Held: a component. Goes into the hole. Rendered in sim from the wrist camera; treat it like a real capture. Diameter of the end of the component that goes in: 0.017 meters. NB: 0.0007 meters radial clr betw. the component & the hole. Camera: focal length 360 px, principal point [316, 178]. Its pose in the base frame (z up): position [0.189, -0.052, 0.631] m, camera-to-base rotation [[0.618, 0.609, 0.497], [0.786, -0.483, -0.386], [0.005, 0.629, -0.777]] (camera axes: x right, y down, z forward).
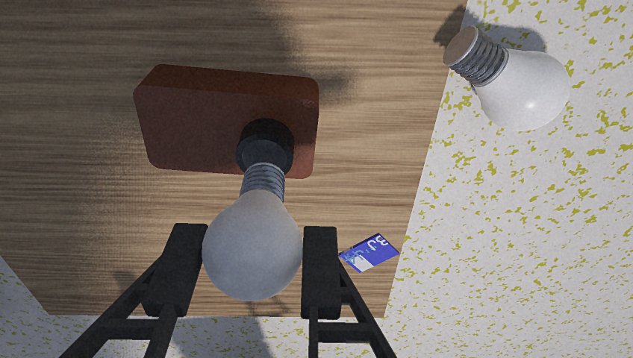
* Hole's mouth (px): [264, 158]
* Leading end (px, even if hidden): [264, 177]
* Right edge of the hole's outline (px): [286, 162]
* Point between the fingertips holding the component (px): [256, 231]
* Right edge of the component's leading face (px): [283, 180]
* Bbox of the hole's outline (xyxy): [242, 139, 286, 175]
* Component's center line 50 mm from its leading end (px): [248, 284]
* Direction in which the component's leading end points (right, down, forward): [-0.01, -0.64, 0.77]
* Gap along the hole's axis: 6 mm
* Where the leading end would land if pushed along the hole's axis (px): [266, 168]
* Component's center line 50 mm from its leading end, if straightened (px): [246, 282]
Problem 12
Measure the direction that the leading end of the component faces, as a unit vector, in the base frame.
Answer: [-0.01, 0.00, -1.00]
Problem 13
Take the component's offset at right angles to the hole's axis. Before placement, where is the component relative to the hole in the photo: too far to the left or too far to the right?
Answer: It's too far to the right.
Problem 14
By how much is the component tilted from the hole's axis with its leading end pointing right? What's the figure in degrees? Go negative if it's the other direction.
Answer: -0.5
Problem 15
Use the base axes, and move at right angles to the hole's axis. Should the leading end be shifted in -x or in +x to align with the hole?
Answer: -x
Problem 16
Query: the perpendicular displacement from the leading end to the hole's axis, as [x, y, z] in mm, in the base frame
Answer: [-4.2, 2.8, 0.0]
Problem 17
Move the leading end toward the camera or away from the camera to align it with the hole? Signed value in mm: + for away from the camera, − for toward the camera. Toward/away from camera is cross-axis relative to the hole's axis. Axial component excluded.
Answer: -5
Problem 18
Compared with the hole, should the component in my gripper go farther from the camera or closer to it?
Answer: It should go closer to the camera.
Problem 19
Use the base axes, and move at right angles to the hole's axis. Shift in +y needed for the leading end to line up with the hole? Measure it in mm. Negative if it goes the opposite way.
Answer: 3
